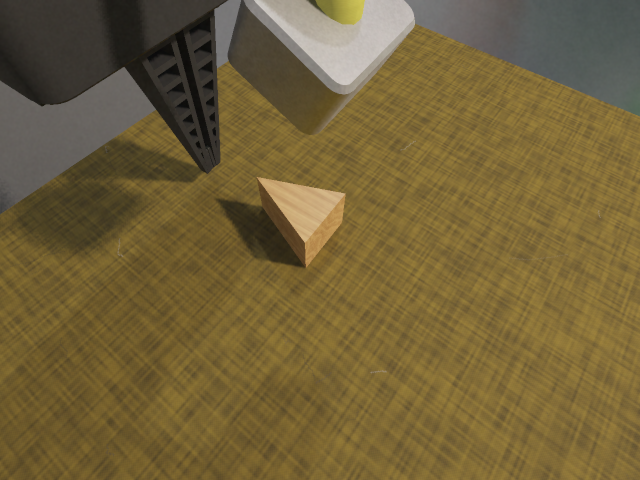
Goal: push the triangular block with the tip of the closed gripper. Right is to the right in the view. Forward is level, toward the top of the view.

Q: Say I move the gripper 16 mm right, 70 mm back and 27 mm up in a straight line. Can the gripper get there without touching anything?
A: Yes
